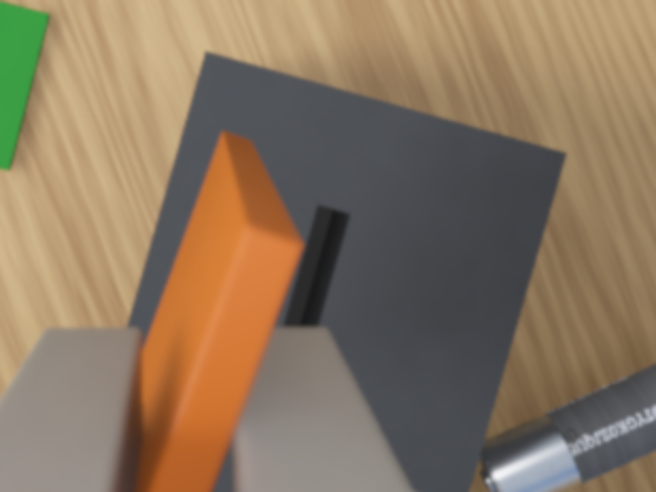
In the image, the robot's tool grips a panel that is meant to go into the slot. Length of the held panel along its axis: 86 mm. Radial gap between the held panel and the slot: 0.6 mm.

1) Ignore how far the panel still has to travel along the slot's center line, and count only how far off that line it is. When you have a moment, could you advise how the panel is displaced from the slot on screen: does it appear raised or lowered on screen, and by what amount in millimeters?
Raised, 12.8 mm
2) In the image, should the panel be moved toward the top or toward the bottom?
Bottom
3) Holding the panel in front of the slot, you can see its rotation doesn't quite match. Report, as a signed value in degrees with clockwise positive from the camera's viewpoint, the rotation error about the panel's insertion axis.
+4 degrees
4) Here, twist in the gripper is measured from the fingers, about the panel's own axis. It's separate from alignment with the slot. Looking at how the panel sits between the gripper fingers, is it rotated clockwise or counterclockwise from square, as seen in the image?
Clockwise
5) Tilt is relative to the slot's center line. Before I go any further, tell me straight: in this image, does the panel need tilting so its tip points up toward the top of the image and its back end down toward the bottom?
No
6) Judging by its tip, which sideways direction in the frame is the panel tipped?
Left
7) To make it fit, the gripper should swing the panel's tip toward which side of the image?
Right
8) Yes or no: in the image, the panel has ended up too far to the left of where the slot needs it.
Yes
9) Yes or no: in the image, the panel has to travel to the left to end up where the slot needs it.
No
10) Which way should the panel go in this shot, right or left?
It should go right.
